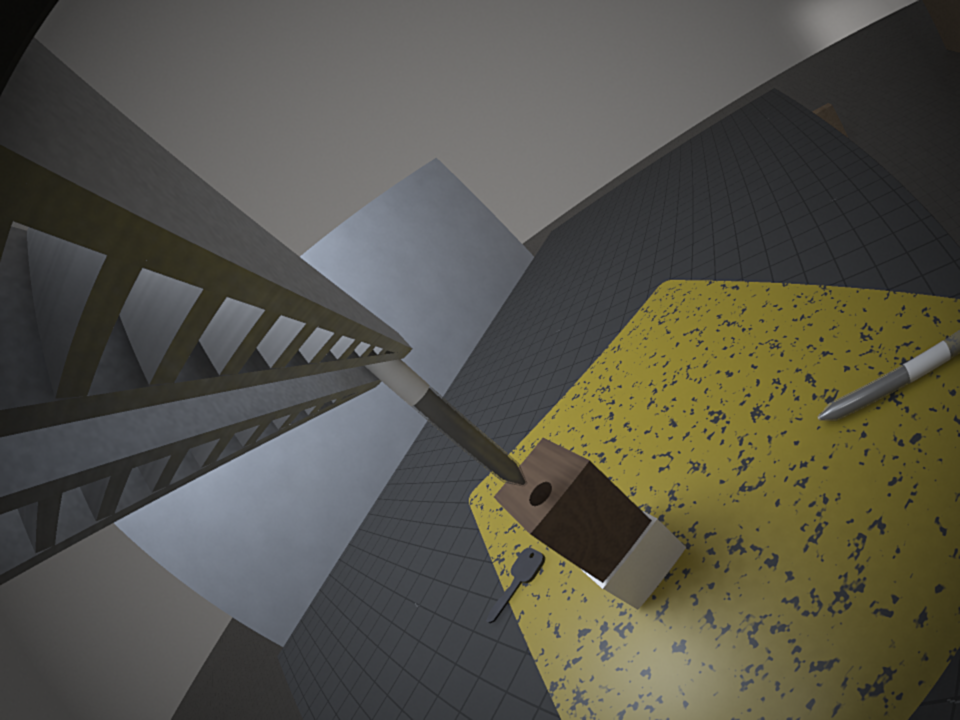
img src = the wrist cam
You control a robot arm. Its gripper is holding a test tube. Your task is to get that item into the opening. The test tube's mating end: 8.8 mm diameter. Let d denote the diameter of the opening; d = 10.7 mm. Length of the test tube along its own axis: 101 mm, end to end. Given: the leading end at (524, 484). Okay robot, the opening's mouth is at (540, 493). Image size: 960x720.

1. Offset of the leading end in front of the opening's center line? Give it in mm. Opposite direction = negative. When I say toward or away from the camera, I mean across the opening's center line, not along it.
-0.2
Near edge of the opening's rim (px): (547, 499)
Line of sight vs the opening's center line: 55 degrees
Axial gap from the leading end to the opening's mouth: 7.9 mm
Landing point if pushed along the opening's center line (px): (538, 495)
